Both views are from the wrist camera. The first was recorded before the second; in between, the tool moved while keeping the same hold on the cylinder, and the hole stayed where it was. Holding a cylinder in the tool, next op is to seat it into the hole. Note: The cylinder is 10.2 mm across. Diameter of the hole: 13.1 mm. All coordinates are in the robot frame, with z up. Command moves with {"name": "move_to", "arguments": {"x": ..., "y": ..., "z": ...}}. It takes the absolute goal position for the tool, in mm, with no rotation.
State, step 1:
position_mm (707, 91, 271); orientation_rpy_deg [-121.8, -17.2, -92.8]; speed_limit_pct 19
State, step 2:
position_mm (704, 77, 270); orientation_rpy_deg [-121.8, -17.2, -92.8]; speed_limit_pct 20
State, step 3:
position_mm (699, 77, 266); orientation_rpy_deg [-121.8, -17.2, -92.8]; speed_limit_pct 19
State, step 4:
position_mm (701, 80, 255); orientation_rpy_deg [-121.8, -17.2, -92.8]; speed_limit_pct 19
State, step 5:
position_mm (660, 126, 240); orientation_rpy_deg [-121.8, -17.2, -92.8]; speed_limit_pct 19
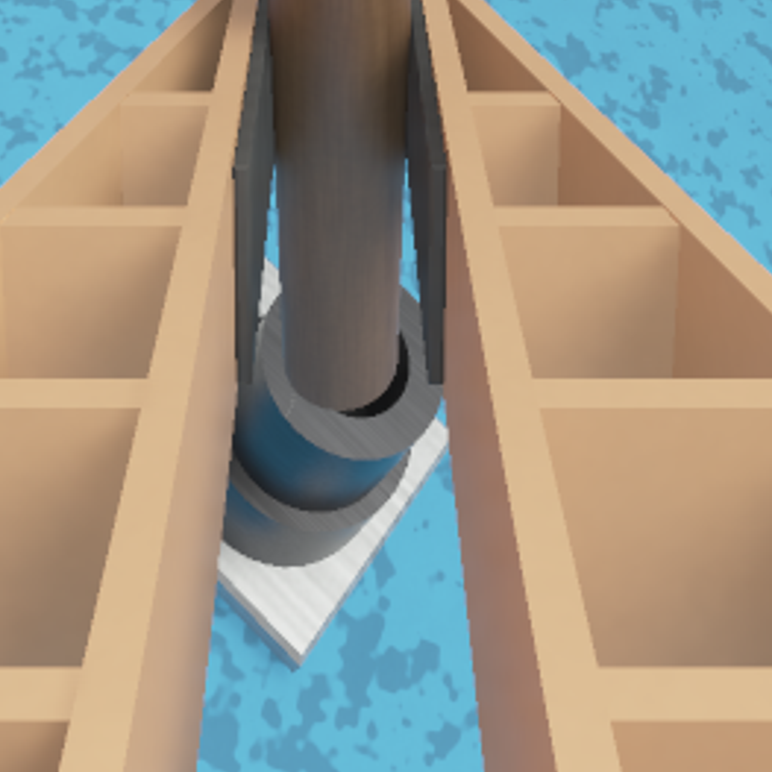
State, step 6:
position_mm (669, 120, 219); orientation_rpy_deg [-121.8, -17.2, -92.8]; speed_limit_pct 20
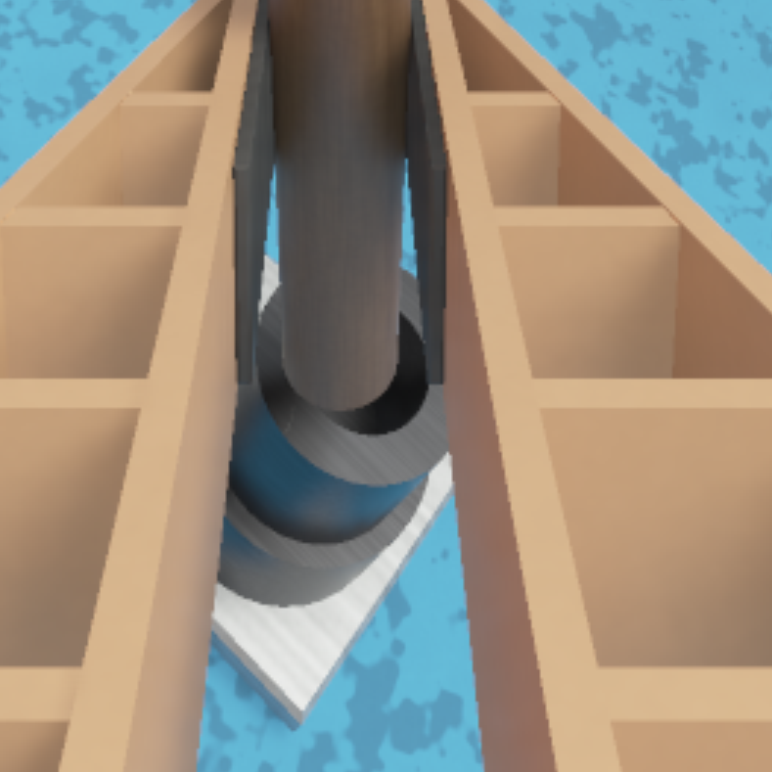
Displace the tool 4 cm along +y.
{"name": "move_to", "arguments": {"x": 669, "y": 160, "z": 219}}
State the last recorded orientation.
[-121.8, -17.2, -92.8]
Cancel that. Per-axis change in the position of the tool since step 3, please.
(-30, 43, -47)
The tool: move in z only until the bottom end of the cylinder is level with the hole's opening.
{"name": "move_to", "arguments": {"x": 669, "y": 120, "z": 211}}
